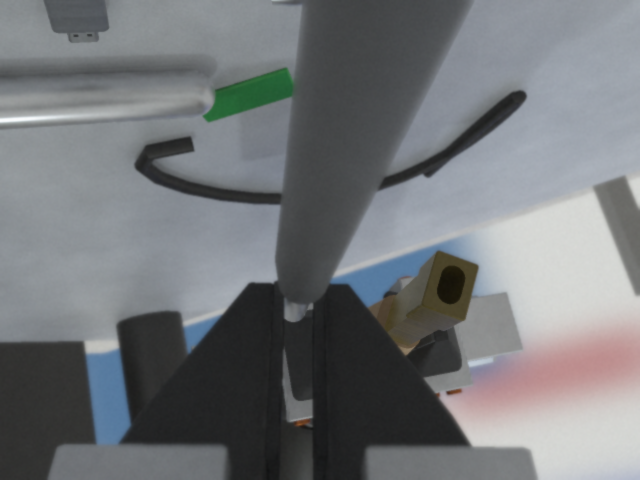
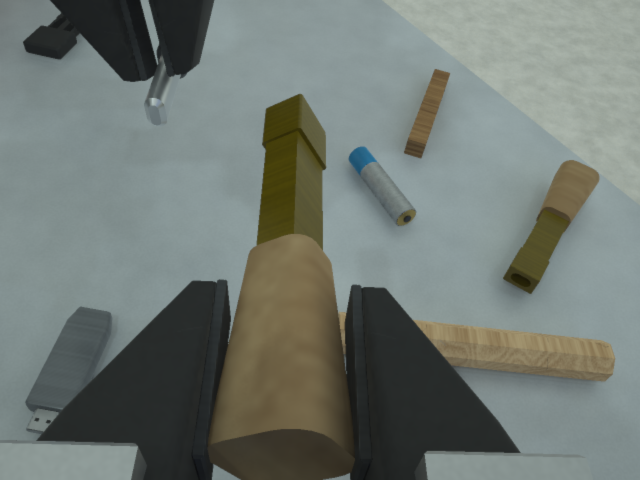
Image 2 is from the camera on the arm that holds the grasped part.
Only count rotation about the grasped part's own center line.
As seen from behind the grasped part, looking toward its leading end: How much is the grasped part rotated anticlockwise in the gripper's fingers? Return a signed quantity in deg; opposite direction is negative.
30
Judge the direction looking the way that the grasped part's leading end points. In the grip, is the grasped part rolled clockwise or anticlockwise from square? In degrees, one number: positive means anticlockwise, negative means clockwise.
30
